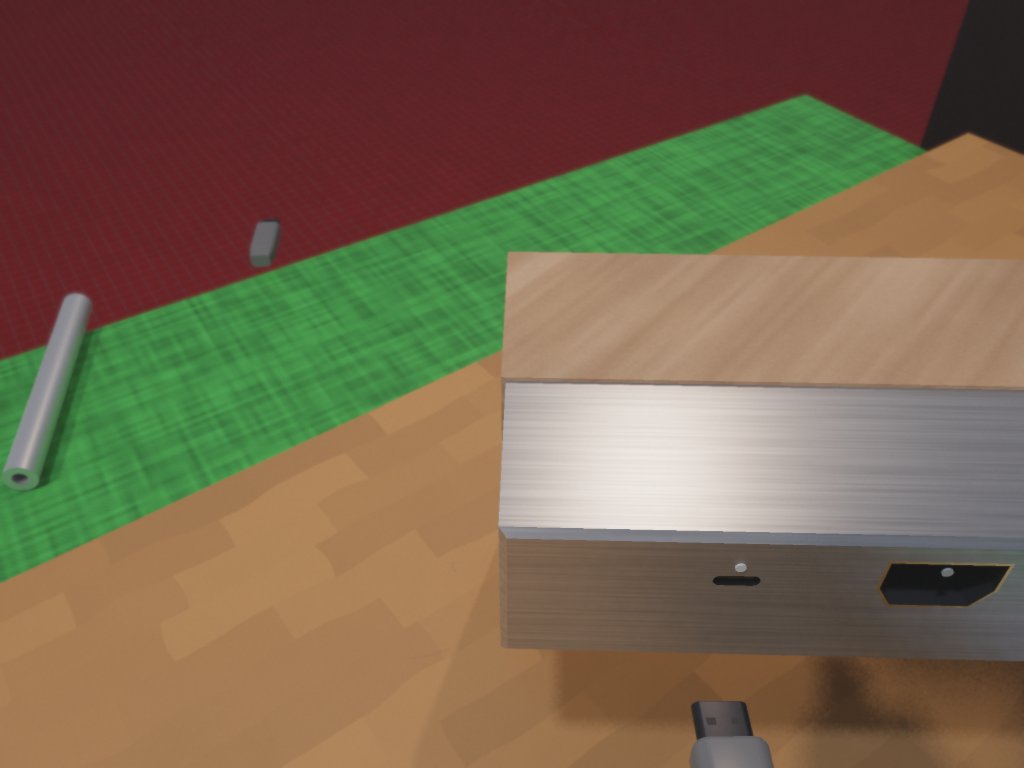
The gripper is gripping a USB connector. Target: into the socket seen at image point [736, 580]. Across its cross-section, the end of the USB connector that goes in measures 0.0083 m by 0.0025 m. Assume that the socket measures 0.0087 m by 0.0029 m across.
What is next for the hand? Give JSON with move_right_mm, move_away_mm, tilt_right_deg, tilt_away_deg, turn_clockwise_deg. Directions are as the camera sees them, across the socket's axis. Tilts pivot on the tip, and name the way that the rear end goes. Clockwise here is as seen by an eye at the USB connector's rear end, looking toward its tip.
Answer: {"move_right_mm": 6.4, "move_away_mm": 13.1, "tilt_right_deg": -3, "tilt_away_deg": 2, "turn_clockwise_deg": 0}
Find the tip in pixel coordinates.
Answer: (718, 704)
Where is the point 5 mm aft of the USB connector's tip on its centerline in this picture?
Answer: (724, 736)
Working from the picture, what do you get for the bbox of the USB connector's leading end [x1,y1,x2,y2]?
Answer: [690, 699, 745, 709]
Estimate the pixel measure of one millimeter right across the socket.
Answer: 5.6
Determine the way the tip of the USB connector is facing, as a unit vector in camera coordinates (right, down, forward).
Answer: [-0.01, -0.63, 0.78]
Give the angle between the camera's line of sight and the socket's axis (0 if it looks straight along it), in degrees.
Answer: 56°
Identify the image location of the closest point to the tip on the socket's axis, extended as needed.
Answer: (768, 740)
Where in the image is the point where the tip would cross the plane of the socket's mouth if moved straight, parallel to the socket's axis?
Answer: (692, 542)
